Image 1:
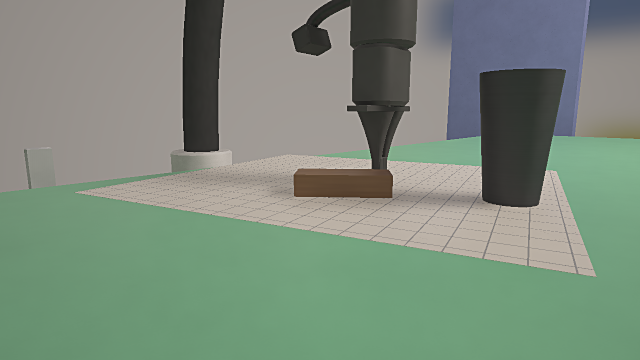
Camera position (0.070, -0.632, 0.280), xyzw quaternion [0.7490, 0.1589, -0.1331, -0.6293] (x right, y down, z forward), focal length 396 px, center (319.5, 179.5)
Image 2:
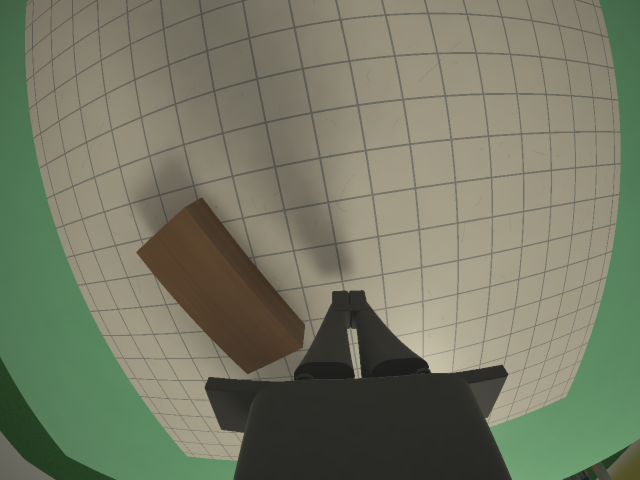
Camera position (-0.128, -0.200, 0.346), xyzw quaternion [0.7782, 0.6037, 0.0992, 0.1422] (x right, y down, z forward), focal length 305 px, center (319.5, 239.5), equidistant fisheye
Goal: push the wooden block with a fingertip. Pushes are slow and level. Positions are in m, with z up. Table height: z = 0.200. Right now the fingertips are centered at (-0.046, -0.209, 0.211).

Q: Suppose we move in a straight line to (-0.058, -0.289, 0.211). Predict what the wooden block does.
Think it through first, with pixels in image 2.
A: The push goes from (348, 299) to (201, 307).
In image 2, it goes mostly left.
The center of mass is at (223, 292).
The push's line passes below the center of mass.
Pushing left, below the center of mass, turns it clockwise.
Answer: It slides, and turns clockwise by about 50° (seen from above).
